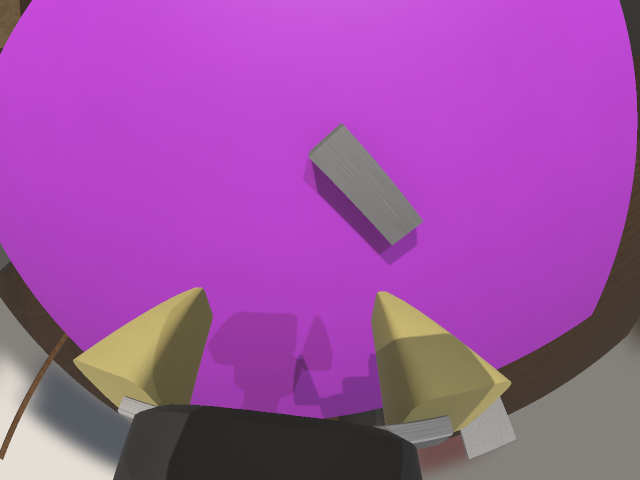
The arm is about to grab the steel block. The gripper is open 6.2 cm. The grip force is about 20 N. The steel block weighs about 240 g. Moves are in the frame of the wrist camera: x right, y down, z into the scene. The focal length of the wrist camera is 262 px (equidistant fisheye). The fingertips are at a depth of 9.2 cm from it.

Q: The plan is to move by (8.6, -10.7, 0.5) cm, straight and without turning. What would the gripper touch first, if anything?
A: Nothing

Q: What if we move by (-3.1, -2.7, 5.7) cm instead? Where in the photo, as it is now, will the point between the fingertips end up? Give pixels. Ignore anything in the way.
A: (247, 235)

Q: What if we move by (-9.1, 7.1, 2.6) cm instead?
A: (153, 395)

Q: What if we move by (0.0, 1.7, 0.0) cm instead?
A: (289, 350)

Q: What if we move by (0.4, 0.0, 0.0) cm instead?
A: (300, 307)
